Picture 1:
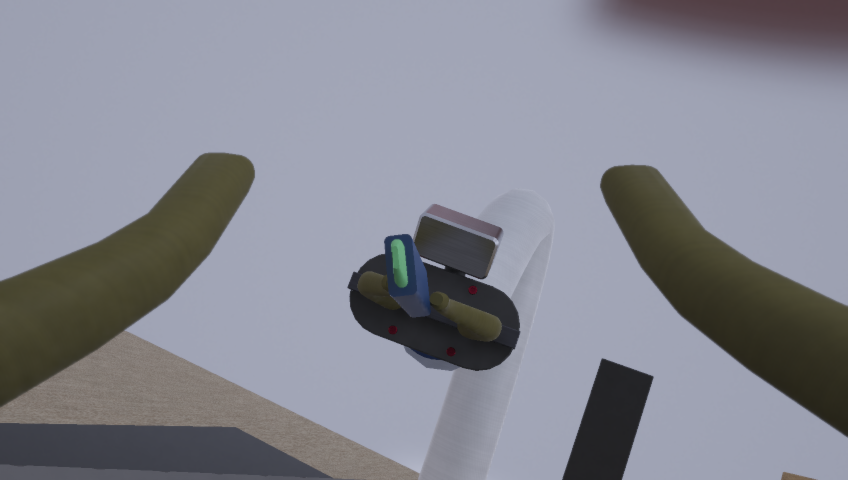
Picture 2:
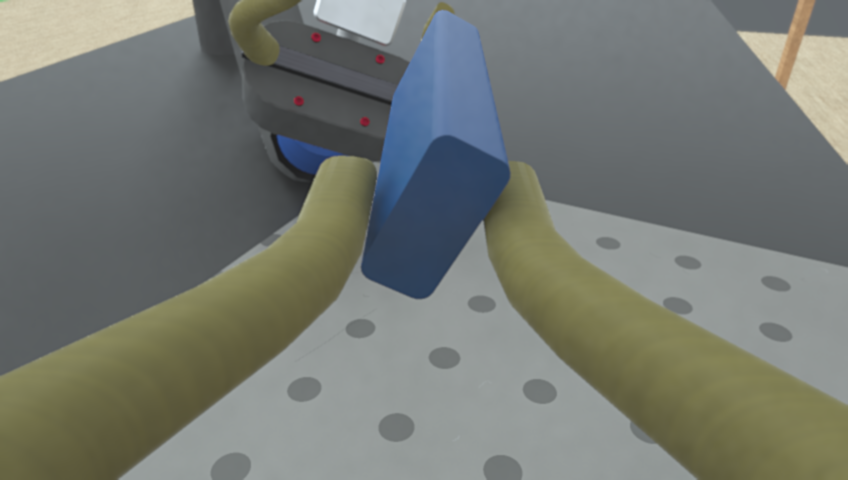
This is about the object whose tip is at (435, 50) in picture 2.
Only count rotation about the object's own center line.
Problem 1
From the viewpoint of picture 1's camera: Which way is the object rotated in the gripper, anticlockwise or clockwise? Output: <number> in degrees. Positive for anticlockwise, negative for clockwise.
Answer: 26

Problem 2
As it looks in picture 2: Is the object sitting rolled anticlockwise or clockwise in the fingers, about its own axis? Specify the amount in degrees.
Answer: 26° clockwise

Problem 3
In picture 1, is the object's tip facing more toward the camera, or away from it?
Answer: Toward

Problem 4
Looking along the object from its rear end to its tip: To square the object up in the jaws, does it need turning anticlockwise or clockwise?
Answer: Anticlockwise

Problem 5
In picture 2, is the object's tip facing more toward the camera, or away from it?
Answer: Away
